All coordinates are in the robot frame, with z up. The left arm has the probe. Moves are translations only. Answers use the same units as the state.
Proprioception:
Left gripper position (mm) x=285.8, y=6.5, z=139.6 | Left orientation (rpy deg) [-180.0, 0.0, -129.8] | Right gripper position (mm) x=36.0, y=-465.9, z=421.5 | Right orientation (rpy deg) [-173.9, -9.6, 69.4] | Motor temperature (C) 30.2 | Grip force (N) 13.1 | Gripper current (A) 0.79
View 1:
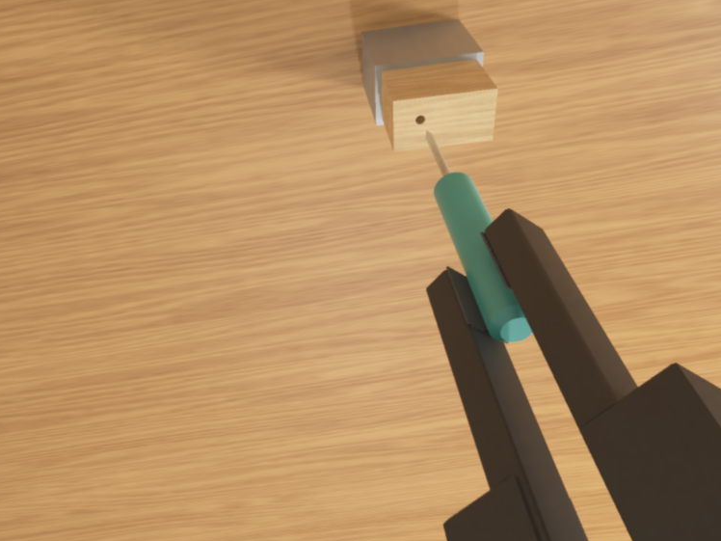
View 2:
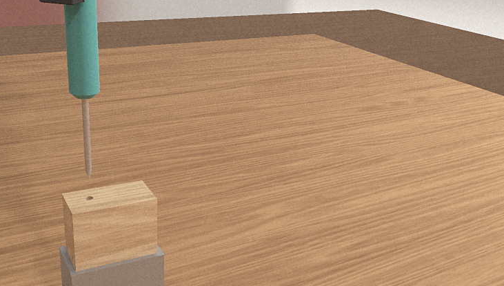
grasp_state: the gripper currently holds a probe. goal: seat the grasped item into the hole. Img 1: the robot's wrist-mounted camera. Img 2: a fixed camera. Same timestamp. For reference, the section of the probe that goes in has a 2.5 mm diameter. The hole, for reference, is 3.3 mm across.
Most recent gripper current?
0.79 A
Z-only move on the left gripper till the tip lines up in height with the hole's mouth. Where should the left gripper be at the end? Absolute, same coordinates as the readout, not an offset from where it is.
x=285.8, y=6.5, z=131.1
